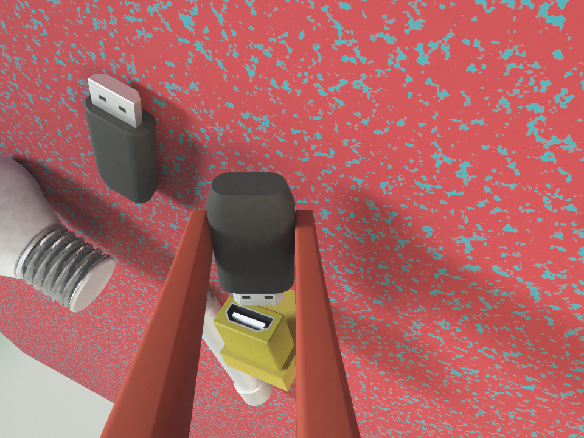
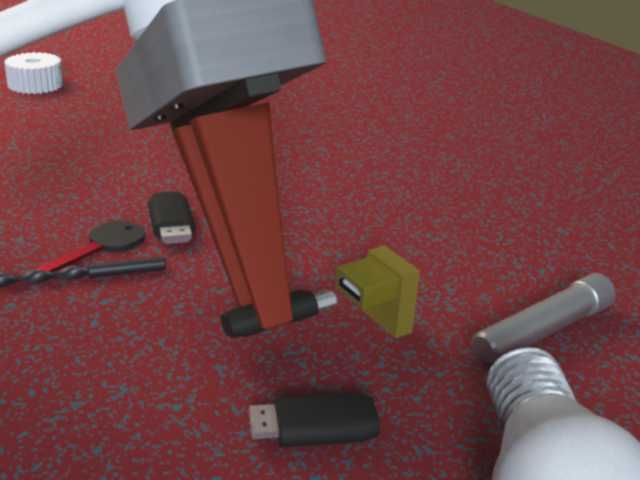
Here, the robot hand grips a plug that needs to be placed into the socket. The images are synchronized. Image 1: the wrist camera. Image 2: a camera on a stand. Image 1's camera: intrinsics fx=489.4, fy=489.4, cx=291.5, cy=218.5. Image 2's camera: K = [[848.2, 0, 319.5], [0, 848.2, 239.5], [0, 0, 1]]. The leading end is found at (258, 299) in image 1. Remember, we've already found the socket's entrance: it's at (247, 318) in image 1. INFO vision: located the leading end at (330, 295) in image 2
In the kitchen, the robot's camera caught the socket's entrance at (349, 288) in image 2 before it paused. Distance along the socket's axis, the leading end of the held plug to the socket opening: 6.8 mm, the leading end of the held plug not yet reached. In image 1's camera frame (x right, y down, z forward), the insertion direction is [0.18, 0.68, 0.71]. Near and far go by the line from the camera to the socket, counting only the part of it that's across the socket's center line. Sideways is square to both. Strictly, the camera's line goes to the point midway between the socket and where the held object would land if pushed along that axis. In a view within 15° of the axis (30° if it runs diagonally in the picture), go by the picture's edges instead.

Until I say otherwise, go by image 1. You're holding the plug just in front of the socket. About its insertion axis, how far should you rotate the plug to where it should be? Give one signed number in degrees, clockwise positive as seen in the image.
+28°
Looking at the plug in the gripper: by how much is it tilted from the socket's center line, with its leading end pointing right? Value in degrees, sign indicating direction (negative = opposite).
-10
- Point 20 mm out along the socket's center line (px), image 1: (229, 277)
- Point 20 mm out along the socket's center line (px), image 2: (307, 301)
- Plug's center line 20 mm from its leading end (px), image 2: (283, 309)
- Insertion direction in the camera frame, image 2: [0.83, -0.23, 0.50]
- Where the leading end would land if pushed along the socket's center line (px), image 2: (344, 291)
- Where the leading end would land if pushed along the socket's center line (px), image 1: (263, 312)
